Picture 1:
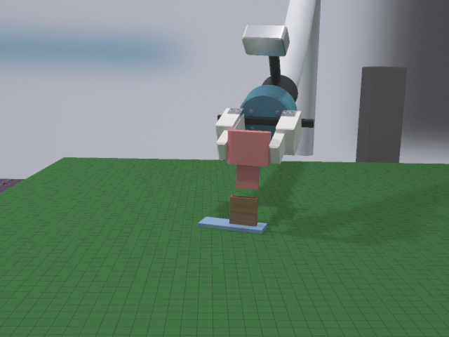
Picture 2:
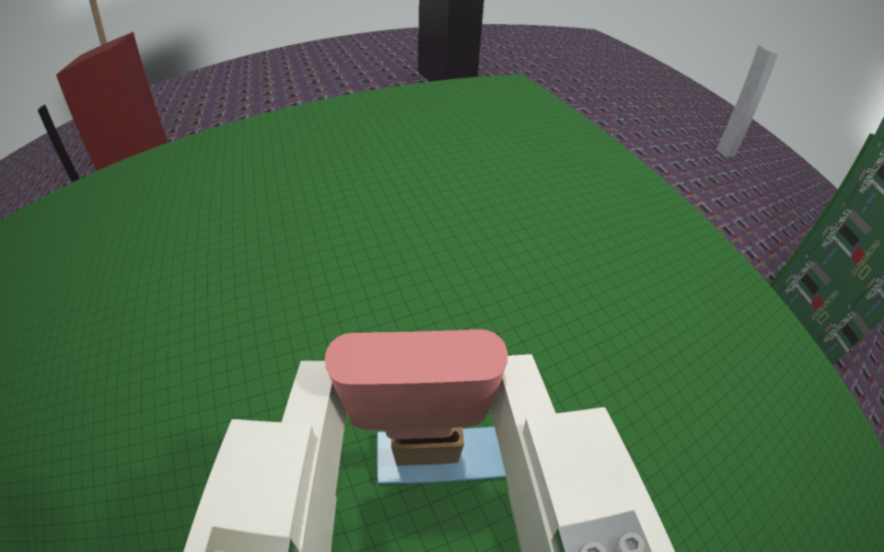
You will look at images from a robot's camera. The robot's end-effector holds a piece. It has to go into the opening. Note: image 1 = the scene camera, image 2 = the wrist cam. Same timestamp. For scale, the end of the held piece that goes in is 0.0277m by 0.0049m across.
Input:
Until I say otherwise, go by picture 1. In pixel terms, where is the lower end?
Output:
(247, 188)

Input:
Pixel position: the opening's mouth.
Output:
(244, 197)

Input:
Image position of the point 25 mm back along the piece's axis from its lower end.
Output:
(248, 167)

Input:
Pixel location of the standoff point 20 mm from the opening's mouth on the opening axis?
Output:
(244, 180)

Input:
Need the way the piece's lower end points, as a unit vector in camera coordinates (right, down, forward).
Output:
[-0.02, 0.98, 0.18]

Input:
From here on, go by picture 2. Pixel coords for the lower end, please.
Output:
(419, 433)

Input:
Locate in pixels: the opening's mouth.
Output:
(427, 437)

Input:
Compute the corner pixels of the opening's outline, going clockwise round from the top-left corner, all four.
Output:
(395, 432), (458, 430), (459, 442), (395, 444)

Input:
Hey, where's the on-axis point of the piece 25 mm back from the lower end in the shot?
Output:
(418, 412)

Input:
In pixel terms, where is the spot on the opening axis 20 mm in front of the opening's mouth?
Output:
(427, 423)

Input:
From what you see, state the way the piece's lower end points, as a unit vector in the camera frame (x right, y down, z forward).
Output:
[-0.04, 0.65, 0.75]

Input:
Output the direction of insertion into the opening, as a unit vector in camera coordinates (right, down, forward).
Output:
[-0.04, 0.65, 0.75]

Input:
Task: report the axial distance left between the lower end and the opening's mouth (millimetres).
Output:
10

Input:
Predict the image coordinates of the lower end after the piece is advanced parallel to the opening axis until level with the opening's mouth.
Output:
(419, 439)

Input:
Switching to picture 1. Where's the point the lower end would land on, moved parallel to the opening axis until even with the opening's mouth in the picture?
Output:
(247, 197)

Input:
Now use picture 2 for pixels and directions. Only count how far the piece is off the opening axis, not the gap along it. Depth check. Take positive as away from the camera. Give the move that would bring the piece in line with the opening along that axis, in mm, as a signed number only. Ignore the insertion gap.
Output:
+1

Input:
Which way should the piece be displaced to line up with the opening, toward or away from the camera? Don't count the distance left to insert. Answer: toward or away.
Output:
away

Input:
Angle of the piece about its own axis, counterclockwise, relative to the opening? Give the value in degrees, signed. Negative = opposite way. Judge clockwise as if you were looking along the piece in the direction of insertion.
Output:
0

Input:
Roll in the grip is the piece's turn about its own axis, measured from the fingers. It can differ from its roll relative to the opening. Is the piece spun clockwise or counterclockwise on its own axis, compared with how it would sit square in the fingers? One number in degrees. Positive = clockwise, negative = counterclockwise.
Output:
0
